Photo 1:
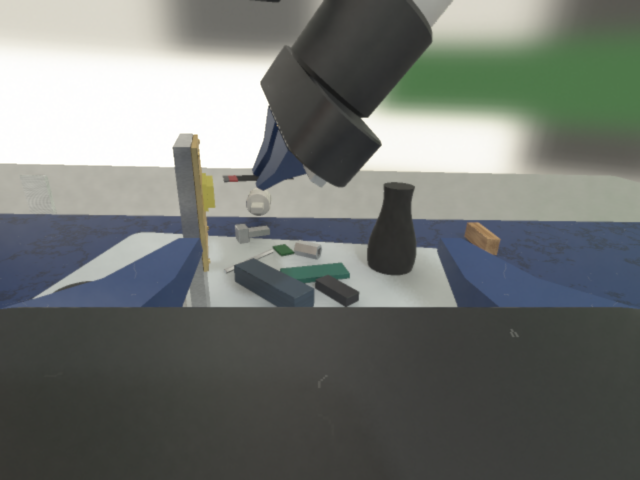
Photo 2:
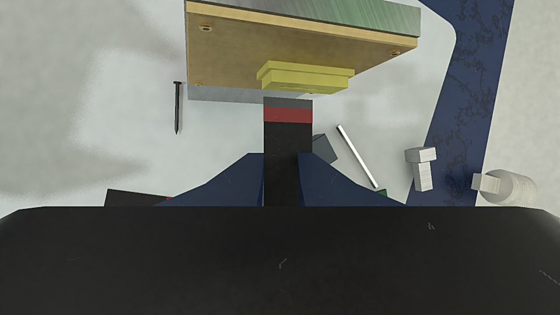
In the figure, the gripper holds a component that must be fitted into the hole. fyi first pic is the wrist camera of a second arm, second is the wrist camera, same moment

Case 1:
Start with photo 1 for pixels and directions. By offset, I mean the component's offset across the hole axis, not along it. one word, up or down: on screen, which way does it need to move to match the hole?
down

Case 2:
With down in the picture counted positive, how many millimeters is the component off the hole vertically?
-8.9 mm

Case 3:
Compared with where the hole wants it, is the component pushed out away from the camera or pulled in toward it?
Pulled in

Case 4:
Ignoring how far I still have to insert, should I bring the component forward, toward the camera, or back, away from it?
I should bring it back.

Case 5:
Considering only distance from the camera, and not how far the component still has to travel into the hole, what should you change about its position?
Move it farther from the camera
